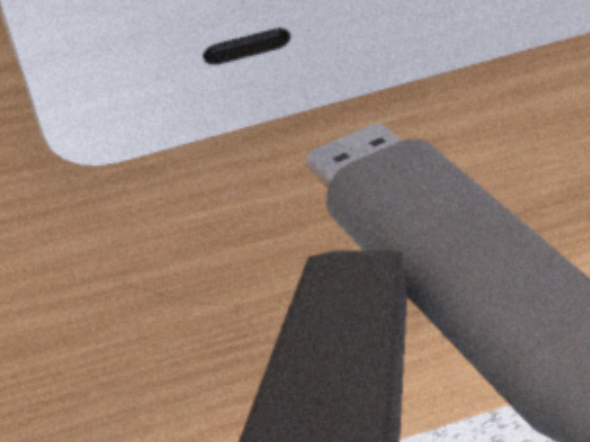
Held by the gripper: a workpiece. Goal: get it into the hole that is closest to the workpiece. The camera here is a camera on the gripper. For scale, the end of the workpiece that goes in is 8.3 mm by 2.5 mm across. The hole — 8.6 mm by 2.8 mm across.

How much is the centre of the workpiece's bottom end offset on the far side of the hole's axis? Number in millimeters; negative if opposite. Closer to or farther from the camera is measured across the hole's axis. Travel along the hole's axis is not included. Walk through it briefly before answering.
Tip at (346, 146), hole at (247, 46)
Gap along the axis ≈ 13.5 mm
Pushed straight in, it lands at (307, 51)
Its miss has a component of 26.2 px further from the camera
Scale that way ≈ 7.47 px/mm
Offset = 26.2 / 7.47 = 3.5 mm
Final answer: 3.5

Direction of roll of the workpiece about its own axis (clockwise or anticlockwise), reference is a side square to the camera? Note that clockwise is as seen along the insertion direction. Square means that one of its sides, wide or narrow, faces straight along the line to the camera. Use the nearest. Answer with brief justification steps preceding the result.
Across its tip, its midline runs from (305, 164) to (385, 129)
Square to the camera, that would run from (314, 180) to (377, 113)
So it's rolled about 29° clockwise
Final answer: Clockwise

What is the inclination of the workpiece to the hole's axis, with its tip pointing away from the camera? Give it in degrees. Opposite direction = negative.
15

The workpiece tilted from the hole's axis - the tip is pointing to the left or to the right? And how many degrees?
14° left

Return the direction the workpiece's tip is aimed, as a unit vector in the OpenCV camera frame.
[-0.53, -0.30, 0.79]

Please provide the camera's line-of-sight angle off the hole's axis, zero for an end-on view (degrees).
43

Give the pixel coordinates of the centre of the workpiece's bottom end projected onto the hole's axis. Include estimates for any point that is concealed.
(282, 143)
